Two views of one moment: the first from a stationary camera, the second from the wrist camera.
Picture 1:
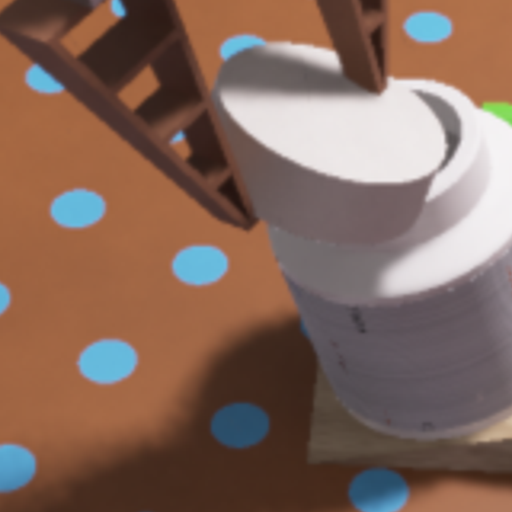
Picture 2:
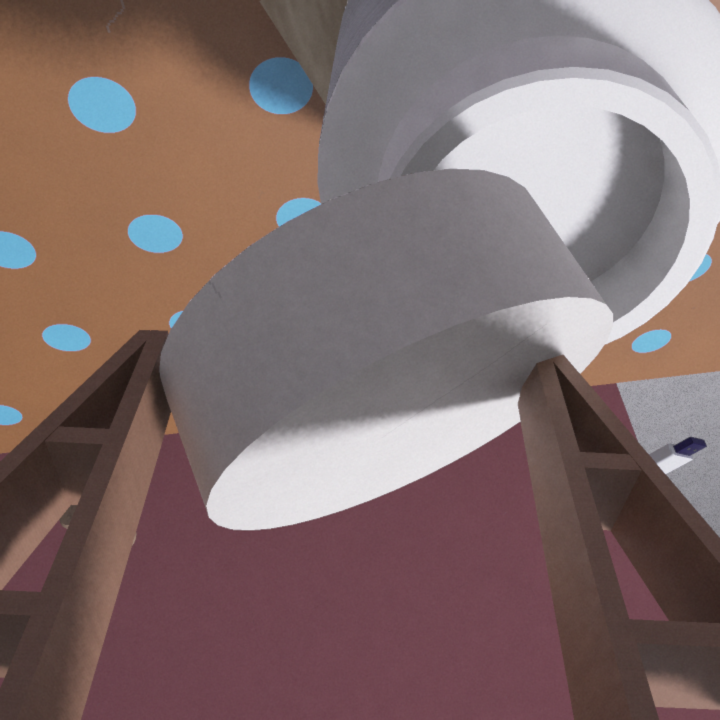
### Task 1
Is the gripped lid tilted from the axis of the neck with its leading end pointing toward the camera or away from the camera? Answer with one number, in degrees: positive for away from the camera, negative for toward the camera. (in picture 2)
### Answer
-27

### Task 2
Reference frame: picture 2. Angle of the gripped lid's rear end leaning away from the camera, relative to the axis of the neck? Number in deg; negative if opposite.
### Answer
27

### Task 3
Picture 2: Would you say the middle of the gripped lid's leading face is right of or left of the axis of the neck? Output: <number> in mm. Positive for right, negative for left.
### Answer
-28.8

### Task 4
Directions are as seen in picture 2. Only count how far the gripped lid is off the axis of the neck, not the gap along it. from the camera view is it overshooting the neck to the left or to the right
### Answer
to the left

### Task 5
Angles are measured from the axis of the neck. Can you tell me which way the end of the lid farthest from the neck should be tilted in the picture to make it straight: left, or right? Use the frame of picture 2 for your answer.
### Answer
Left

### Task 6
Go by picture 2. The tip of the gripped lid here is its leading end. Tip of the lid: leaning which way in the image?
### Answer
Left
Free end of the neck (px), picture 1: (382, 143)
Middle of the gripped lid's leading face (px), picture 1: (310, 173)
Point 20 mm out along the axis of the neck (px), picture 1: (362, 86)
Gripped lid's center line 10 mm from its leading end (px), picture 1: (322, 140)
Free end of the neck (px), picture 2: (543, 242)
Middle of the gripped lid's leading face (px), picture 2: (358, 316)
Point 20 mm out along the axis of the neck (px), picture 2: (567, 321)
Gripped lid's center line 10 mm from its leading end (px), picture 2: (387, 374)
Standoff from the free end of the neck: 16.4 mm
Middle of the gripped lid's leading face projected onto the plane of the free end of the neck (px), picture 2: (362, 253)
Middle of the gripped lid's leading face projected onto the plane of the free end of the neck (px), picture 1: (328, 219)

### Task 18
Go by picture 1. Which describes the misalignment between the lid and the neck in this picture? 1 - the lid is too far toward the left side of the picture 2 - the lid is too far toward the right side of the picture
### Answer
1

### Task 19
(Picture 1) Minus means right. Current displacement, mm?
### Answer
19.8 mm

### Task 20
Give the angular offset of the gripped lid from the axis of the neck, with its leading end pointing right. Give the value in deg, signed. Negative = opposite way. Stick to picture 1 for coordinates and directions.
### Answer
-34

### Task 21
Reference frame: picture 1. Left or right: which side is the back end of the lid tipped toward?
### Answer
Right
